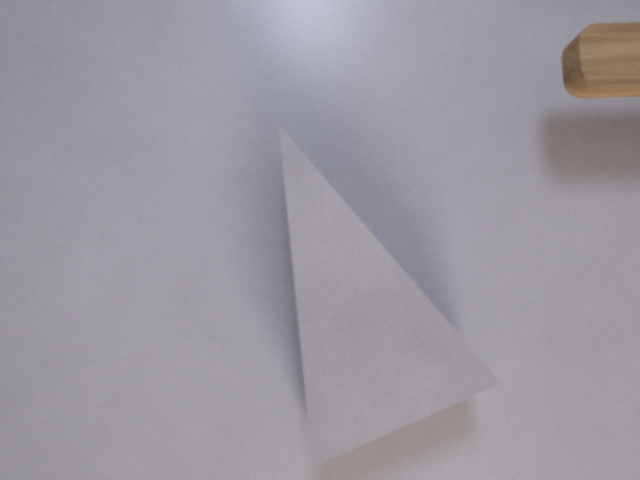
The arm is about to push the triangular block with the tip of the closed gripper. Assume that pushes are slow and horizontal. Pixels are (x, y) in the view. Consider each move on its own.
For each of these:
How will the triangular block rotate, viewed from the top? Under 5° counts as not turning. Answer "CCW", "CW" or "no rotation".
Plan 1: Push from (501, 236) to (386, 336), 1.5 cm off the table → CW
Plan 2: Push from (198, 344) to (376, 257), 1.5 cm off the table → CW
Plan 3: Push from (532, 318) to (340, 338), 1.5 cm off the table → CW
